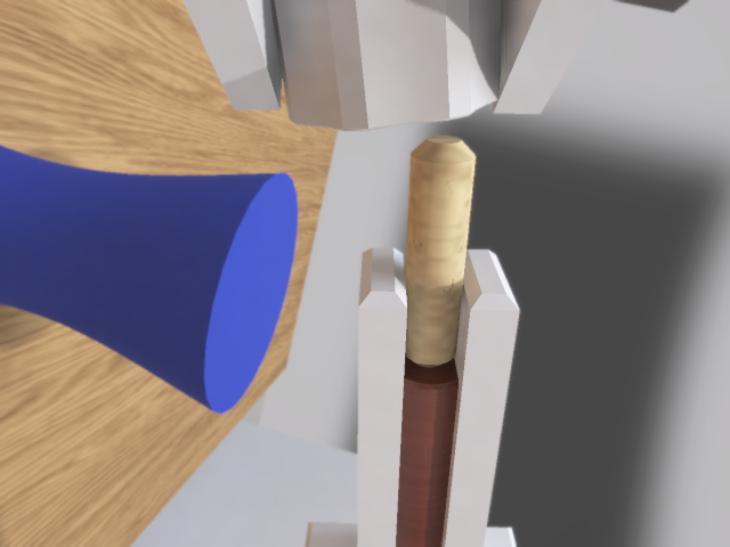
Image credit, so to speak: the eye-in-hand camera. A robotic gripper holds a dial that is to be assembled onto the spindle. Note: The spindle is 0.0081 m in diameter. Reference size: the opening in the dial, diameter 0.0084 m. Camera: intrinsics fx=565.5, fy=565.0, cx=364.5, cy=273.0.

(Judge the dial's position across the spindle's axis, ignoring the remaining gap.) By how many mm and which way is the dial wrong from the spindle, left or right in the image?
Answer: 6.7 mm left
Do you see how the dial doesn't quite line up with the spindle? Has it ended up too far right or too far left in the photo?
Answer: It's ended up too far left.
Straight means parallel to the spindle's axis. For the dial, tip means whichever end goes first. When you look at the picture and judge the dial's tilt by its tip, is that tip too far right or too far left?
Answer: The tip is too far right.
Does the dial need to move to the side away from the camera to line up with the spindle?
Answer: No
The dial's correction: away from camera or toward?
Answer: Toward the camera.
